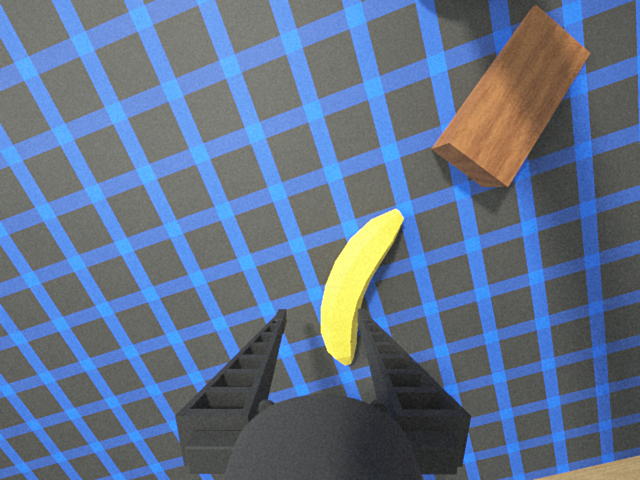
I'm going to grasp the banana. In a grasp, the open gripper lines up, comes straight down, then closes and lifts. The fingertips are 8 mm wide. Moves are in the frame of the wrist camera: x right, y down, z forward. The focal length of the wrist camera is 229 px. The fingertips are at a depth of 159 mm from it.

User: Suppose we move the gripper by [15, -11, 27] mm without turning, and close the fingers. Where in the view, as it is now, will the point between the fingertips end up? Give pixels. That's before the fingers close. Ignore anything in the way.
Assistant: [339, 290]

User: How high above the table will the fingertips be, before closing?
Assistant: 6 mm

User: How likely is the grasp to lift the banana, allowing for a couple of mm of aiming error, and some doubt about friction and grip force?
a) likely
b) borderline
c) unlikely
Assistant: a
